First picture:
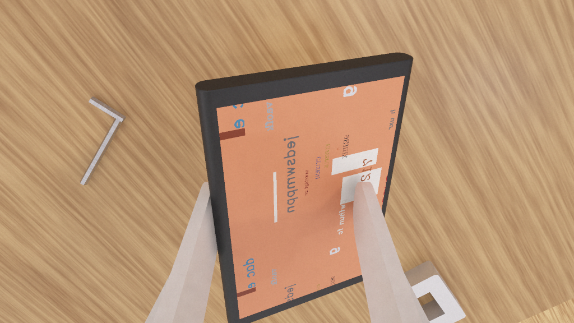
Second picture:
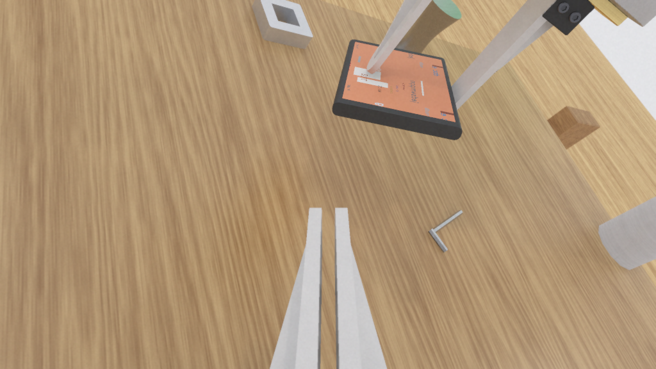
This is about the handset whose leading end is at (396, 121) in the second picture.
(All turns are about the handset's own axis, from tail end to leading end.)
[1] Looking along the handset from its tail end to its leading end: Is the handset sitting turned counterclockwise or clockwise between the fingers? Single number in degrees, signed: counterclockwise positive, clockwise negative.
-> -23.1
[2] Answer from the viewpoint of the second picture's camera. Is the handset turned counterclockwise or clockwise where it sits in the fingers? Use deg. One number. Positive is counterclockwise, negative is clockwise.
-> 23.1
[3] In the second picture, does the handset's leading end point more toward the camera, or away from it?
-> Toward
